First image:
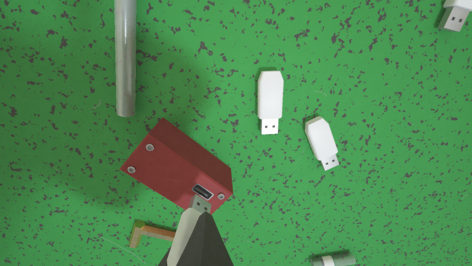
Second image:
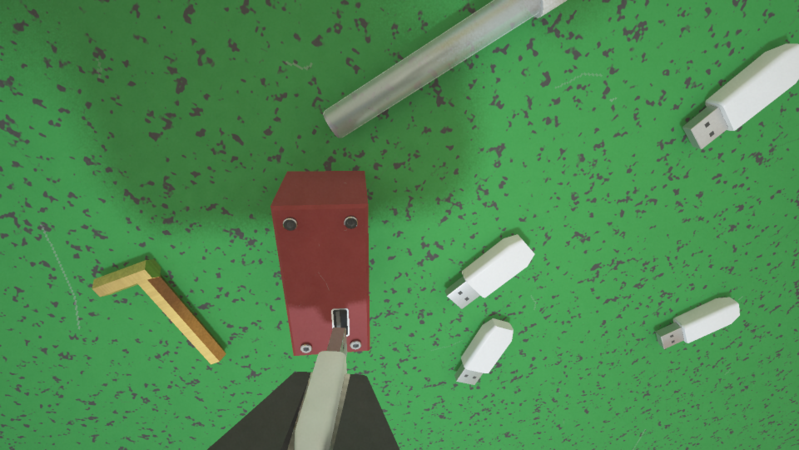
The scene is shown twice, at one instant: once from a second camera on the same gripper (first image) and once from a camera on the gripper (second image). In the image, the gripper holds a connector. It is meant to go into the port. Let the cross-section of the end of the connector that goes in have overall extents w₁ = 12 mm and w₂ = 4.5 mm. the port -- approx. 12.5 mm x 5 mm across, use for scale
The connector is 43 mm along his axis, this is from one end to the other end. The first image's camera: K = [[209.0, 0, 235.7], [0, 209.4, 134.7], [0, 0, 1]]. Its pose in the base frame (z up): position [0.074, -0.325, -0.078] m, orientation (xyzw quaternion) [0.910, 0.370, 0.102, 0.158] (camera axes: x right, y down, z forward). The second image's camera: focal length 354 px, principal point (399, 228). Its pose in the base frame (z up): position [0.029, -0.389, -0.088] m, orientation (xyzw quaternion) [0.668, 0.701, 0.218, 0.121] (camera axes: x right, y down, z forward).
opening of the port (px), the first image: (202, 192)
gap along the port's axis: 0.0088 m
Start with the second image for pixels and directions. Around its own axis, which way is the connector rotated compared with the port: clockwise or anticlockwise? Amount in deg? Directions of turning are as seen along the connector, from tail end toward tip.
0.0°
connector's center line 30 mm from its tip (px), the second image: (320, 421)
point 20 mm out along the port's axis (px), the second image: (339, 366)
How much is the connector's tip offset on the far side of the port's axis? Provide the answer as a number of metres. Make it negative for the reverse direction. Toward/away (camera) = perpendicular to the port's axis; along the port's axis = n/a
-0.0002
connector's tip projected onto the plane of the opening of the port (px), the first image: (202, 191)
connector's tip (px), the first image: (201, 200)
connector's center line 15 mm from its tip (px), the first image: (196, 222)
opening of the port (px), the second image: (340, 322)
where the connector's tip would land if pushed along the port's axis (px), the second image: (341, 322)
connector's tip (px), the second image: (340, 340)
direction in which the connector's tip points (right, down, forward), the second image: [0.03, -0.47, 0.88]
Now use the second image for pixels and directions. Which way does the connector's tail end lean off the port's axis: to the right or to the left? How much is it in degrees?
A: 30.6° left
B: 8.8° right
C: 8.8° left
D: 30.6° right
C
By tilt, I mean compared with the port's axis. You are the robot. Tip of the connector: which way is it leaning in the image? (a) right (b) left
a
